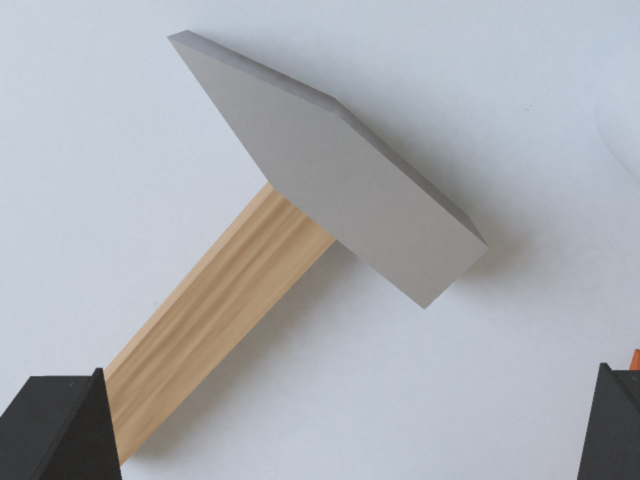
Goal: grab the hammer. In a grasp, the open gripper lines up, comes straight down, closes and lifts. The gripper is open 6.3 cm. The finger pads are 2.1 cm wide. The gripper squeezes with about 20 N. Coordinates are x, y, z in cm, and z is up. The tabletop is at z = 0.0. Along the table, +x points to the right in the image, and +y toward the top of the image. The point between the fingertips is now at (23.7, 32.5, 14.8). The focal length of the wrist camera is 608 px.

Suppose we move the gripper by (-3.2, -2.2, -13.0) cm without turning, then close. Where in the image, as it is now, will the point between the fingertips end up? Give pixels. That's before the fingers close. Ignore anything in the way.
(237, 227)

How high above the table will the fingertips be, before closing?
1.8 cm

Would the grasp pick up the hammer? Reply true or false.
false
